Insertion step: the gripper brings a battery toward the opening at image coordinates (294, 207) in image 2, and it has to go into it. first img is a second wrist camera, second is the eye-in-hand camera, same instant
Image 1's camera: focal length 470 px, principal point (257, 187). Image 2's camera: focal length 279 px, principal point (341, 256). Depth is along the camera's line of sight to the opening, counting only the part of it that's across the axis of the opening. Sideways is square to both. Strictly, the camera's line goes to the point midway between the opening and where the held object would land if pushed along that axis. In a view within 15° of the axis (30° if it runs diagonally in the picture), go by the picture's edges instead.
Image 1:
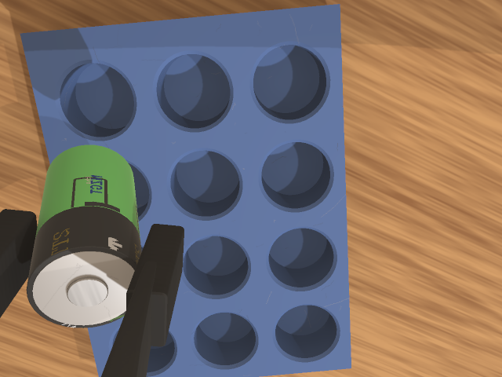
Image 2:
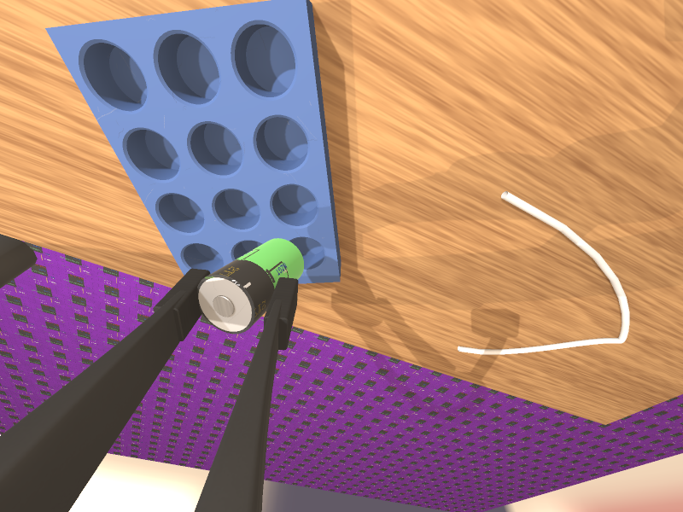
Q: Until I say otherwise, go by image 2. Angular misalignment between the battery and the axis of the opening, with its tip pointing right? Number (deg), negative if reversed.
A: 19
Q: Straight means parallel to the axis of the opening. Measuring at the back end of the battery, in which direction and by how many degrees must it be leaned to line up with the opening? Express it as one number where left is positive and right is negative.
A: -19°
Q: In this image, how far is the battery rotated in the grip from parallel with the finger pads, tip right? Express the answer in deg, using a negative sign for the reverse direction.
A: 16
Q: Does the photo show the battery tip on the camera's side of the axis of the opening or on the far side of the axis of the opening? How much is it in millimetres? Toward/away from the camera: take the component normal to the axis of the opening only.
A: far side, 19.3 mm
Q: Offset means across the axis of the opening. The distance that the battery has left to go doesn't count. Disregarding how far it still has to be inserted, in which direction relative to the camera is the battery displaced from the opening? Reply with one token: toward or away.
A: away
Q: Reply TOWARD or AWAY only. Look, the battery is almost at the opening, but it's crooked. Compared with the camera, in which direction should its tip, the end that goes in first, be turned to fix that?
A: TOWARD
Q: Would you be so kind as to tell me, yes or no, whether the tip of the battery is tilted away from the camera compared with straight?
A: Yes
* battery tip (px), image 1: (91, 181)
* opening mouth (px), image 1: (113, 193)
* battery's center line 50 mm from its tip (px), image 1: (88, 265)
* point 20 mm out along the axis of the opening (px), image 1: (102, 207)
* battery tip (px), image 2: (281, 261)
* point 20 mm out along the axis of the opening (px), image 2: (290, 220)
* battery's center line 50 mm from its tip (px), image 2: (238, 295)
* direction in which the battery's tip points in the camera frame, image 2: [0.26, -0.34, 0.90]
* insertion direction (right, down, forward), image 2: [0.03, -0.60, 0.80]
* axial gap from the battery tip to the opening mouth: 42.0 mm
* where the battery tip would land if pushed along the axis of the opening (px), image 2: (292, 229)
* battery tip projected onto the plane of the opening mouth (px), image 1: (118, 155)
